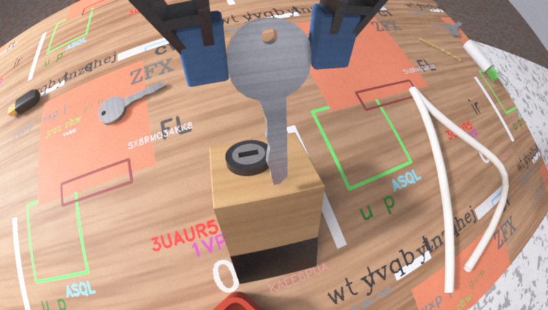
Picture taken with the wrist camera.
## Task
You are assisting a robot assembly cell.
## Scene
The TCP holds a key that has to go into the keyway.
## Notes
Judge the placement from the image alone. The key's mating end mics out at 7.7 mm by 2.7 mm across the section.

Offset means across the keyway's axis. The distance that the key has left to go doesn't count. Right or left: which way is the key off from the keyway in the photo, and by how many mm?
Right, 9.2 mm
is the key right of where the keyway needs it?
yes
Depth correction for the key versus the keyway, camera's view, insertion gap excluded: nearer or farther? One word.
farther
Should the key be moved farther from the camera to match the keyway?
Yes
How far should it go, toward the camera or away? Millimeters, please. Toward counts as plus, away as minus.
-20.4 mm
